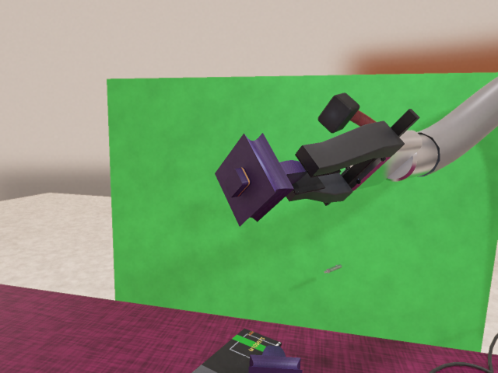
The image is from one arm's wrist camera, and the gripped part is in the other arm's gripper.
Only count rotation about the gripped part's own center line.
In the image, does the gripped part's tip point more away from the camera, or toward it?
Toward
